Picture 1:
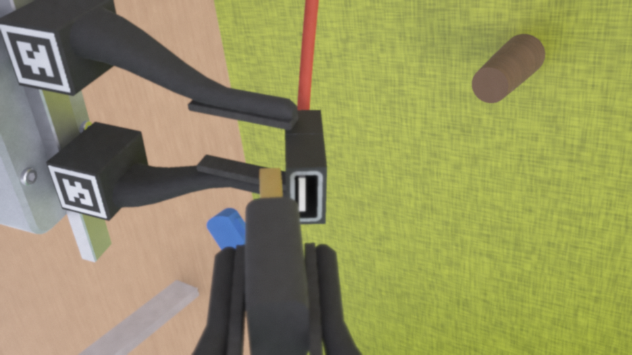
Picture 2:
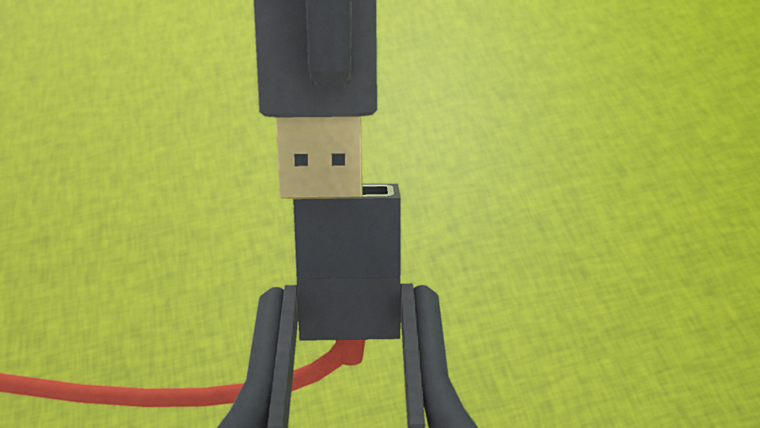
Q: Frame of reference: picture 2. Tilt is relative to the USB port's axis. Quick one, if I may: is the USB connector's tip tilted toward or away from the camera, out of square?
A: Toward
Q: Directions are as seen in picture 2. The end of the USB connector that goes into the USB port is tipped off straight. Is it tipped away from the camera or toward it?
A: toward
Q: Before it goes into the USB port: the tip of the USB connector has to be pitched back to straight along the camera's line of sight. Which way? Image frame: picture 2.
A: Away from the lens
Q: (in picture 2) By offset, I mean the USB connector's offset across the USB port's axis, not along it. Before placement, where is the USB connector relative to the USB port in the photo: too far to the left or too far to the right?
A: It's too far to the left.
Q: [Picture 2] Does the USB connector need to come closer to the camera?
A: No.
